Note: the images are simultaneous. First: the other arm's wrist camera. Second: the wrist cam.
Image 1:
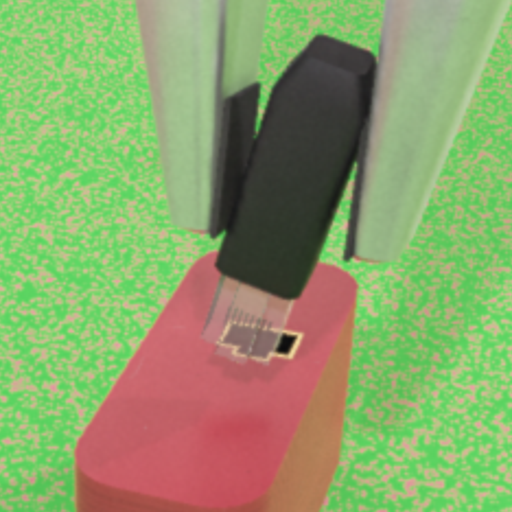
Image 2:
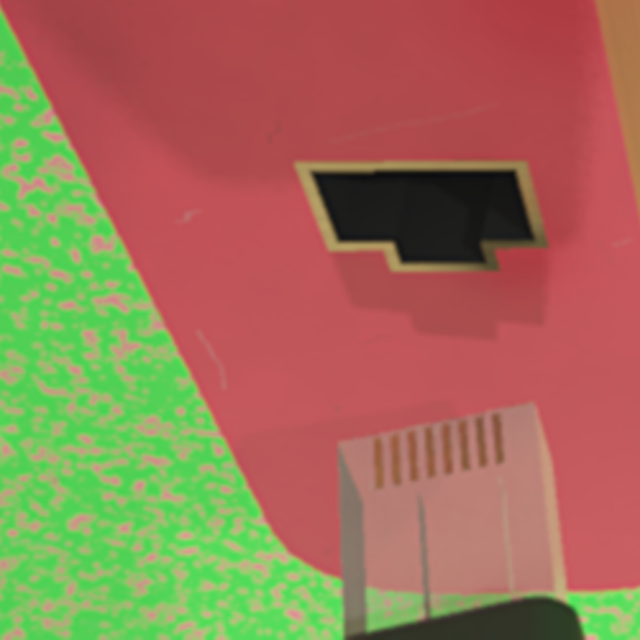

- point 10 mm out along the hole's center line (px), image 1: [263, 289]
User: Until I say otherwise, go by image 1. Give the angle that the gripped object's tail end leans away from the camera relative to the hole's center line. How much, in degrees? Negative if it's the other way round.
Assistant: -2
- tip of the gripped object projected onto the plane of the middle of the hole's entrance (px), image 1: [236, 382]
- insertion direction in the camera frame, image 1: [0.01, 0.82, 0.58]
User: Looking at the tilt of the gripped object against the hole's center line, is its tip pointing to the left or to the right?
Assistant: left
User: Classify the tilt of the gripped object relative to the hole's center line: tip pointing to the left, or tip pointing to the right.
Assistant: left
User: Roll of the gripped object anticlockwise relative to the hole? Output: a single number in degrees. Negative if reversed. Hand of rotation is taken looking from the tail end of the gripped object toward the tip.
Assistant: 0
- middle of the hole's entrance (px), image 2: [425, 206]
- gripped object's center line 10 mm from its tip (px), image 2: [458, 595]
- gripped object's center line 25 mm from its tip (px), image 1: [284, 213]
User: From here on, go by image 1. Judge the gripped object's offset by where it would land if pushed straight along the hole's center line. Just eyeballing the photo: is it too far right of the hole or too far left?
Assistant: It's too far left.
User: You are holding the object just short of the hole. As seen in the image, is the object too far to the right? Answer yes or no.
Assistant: No
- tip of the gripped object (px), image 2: [447, 449]
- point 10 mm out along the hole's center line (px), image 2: [392, 349]
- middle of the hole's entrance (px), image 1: [259, 339]
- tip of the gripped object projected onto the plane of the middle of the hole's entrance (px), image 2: [468, 343]
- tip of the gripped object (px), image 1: [238, 343]
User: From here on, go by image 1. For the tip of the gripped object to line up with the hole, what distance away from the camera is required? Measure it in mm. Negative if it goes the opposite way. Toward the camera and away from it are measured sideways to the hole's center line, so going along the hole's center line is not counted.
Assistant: 13.6
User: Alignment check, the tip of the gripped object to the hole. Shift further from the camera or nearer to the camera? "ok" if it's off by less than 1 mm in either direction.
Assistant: further
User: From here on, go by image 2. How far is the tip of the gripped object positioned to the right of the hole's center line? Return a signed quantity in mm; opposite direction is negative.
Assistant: 4.2
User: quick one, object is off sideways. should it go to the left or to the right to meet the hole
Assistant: to the left
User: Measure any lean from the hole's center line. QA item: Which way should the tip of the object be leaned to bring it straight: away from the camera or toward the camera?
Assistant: The tip should be leaned 5° toward the camera.
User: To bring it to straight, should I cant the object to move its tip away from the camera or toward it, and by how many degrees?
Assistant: Tip toward the camera, 5°
